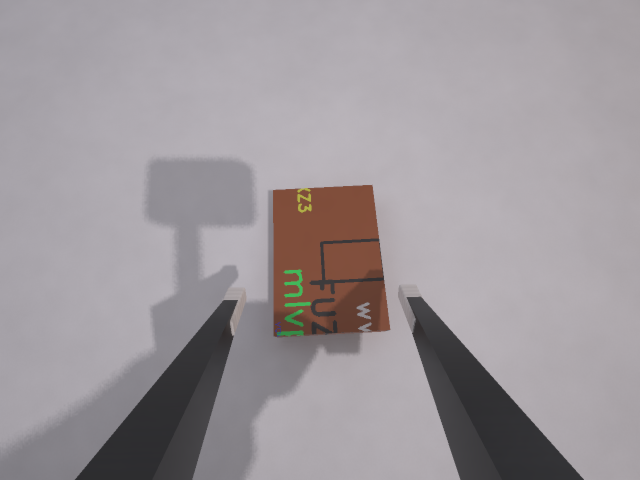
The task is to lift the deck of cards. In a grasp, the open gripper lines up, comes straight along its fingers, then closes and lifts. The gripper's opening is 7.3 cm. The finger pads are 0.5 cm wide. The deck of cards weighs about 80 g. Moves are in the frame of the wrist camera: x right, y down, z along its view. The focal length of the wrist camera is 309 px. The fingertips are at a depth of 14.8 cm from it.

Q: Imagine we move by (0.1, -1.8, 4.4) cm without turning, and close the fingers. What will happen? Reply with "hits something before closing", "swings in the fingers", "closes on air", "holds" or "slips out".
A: holds

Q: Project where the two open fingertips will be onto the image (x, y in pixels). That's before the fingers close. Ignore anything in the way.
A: (265, 252) and (382, 250)

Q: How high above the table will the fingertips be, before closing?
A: 0.7 cm
